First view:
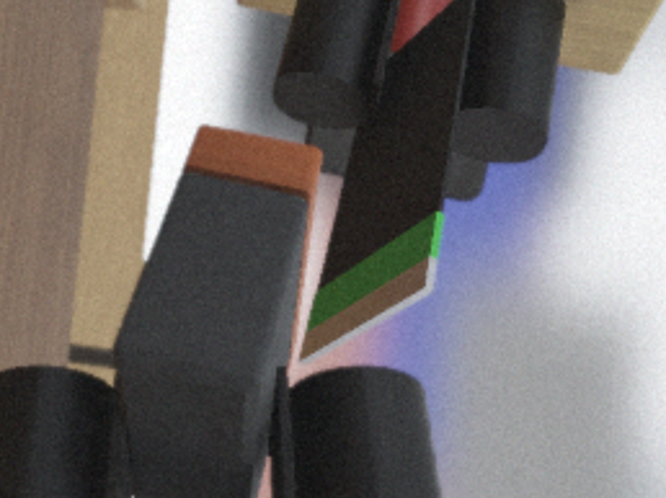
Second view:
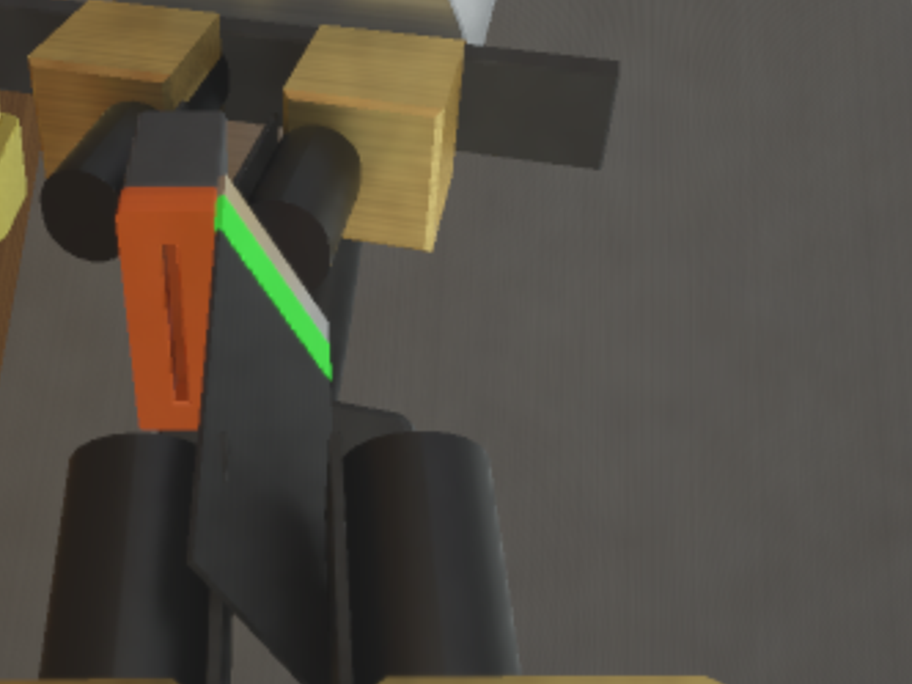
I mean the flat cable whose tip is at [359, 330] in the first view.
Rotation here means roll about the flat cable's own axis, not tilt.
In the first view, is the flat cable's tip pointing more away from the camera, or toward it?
Toward

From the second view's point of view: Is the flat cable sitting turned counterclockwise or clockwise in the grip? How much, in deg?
Counterclockwise, 29°
